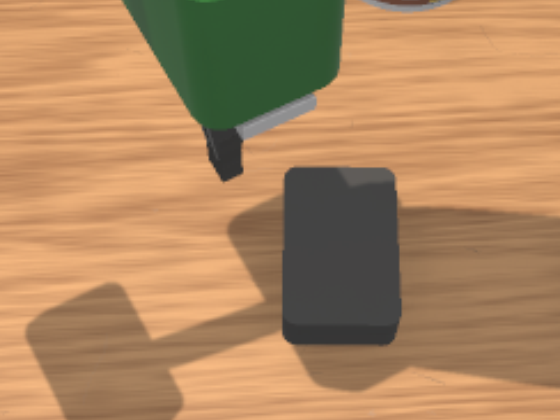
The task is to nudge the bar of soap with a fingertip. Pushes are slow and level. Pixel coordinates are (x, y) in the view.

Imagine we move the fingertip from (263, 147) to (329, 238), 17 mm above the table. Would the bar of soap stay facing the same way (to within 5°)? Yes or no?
Yes
